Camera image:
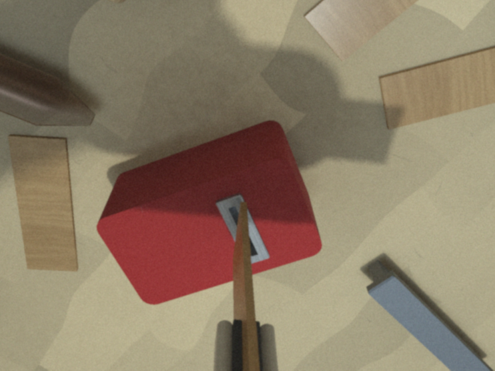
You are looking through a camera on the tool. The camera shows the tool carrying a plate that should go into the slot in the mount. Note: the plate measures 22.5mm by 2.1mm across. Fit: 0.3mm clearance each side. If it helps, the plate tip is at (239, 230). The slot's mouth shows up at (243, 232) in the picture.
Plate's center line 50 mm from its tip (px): (244, 353)
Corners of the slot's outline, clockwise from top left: (228, 208), (235, 206), (258, 254), (251, 256)
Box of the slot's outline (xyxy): [228, 206, 258, 256]
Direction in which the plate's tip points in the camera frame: [-0.02, -0.33, 0.94]
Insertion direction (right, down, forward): [-0.01, -0.41, 0.91]
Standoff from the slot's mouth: 8.0 mm
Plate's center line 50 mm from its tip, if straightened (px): (242, 367)
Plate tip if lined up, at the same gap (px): (244, 247)
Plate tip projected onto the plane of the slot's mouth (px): (239, 216)

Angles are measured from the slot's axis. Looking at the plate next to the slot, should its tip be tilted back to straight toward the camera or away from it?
Its tip should be tilted back toward the camera.

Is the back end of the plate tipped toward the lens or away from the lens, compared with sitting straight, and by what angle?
Toward the lens, 5°

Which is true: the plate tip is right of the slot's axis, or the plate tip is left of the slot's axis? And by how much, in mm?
Left, 1.4 mm

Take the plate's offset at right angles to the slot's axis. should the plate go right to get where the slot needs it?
yes

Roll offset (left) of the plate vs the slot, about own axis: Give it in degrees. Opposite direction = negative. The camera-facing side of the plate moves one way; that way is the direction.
-28

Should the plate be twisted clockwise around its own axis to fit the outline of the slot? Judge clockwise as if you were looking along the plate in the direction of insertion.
No

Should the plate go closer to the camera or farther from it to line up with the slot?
Farther
